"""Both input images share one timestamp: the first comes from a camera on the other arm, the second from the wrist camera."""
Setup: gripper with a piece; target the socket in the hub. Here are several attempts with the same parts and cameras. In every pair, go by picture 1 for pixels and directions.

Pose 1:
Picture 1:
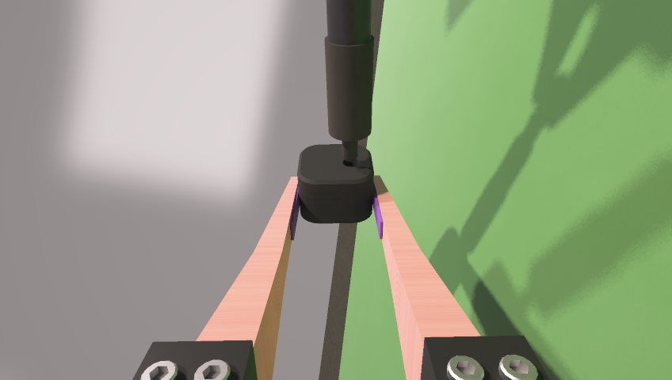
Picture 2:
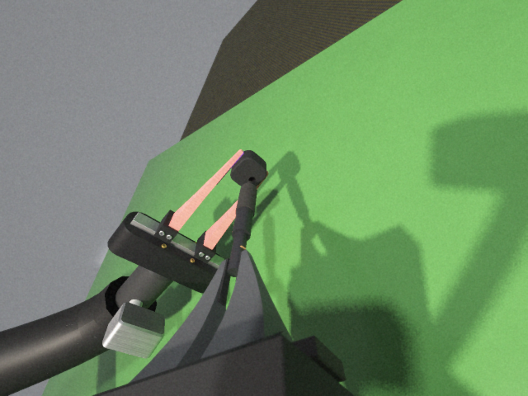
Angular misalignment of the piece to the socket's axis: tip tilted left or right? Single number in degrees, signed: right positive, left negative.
1
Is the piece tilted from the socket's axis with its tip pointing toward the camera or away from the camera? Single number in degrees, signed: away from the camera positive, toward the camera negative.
3
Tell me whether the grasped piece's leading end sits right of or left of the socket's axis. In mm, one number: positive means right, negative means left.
-0.5
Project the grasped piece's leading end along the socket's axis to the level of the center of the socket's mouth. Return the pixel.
[350, 165]

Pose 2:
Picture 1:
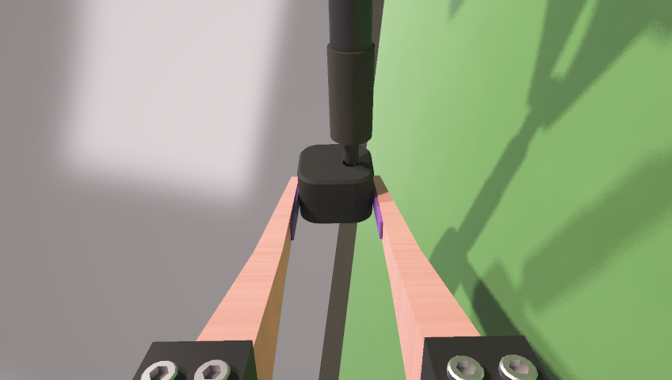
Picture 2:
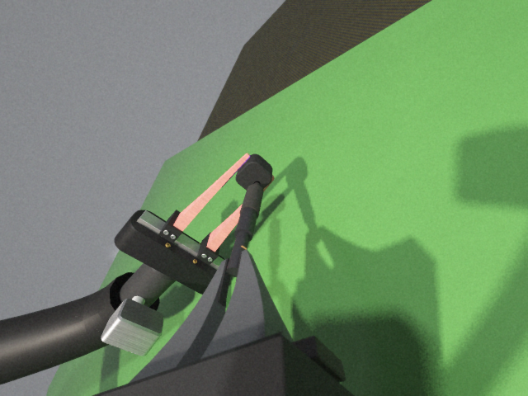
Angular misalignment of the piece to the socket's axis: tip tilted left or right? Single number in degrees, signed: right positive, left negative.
1
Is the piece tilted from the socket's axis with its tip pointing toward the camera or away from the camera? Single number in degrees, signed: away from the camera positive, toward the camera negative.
4
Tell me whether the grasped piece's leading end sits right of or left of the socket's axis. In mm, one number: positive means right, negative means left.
-0.1
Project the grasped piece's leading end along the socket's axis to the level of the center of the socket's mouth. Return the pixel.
[351, 162]

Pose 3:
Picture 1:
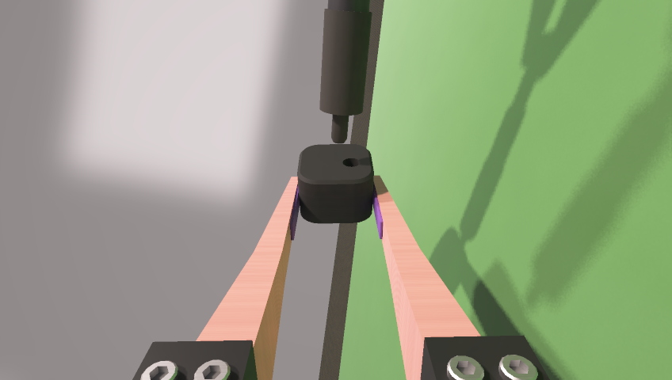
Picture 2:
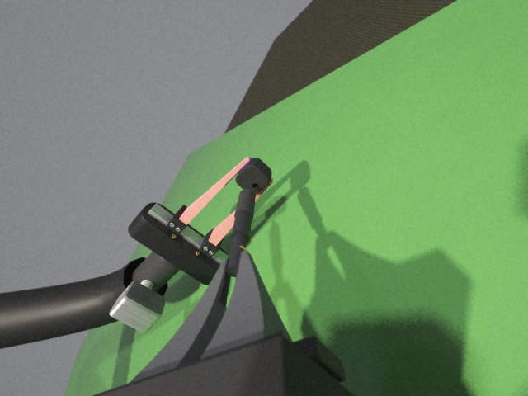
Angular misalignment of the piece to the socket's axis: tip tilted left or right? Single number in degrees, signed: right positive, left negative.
-4
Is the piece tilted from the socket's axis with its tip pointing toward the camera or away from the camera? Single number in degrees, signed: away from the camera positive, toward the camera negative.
-8
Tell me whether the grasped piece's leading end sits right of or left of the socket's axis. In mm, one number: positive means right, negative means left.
-4.6
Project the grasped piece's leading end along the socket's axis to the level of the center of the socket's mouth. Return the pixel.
[339, 165]

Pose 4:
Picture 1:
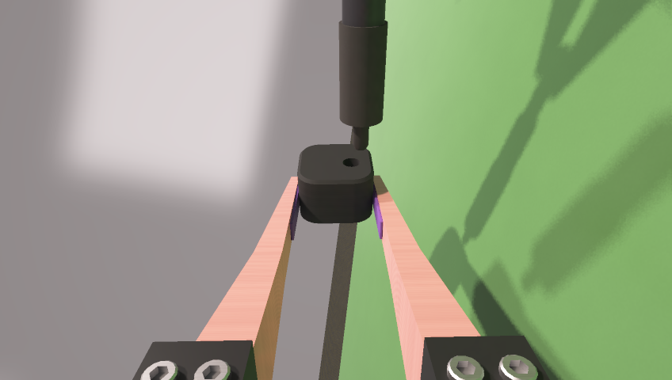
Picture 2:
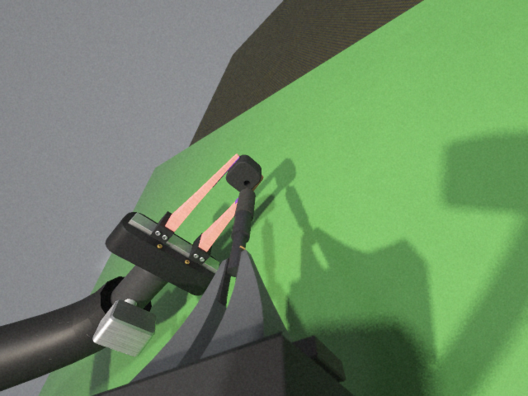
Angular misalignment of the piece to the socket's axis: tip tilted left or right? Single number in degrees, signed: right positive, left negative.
0
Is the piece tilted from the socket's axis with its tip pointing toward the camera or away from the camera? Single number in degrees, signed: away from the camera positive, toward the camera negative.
0
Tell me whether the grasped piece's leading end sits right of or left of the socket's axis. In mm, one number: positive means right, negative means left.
3.3
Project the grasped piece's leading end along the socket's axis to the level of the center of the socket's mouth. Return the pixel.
[360, 163]

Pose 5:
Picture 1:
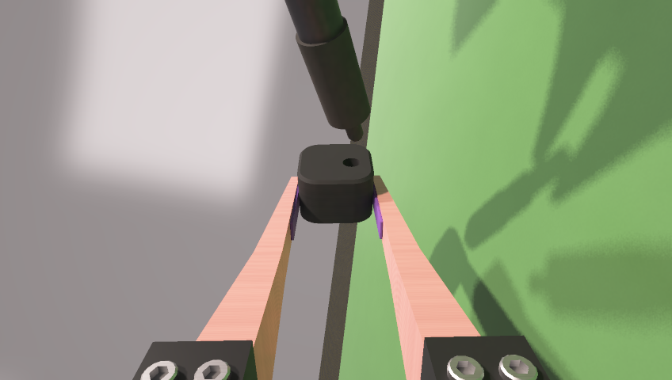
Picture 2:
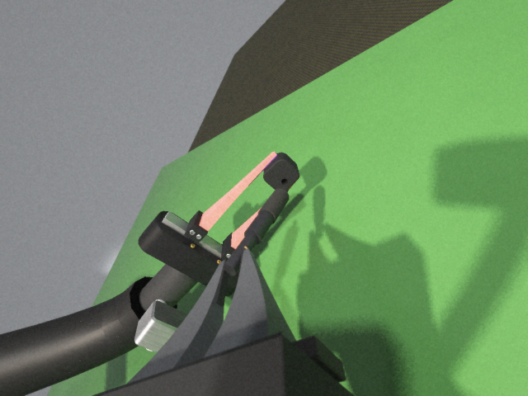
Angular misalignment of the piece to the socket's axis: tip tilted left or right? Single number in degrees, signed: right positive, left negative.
14
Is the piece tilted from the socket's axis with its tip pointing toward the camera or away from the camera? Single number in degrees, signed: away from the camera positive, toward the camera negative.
19
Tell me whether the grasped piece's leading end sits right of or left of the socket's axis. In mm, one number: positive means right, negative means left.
1.8
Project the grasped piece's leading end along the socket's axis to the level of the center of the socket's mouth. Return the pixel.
[356, 163]

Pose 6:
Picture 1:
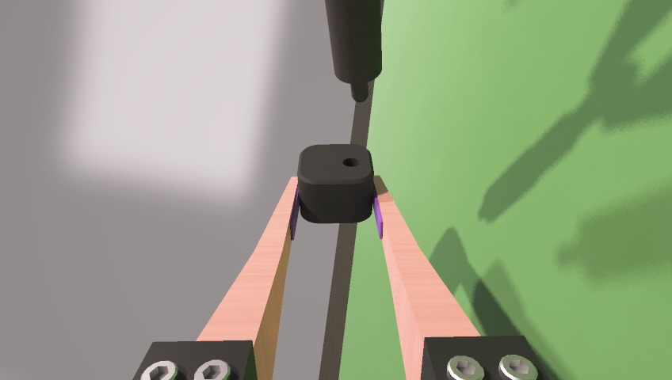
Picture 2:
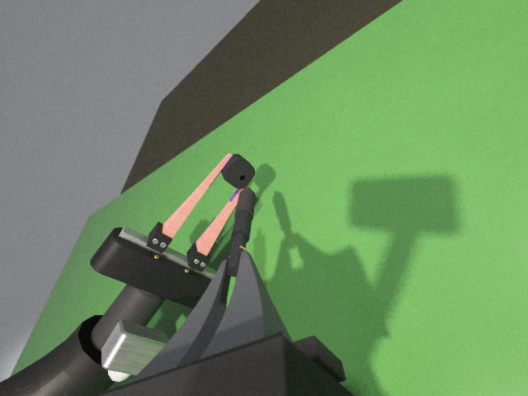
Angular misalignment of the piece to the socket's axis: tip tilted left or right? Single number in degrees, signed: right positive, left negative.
5
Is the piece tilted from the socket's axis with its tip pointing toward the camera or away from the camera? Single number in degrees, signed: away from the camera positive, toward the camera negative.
19
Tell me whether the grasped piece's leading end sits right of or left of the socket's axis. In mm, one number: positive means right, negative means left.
2.9
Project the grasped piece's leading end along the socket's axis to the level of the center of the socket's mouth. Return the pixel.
[359, 165]
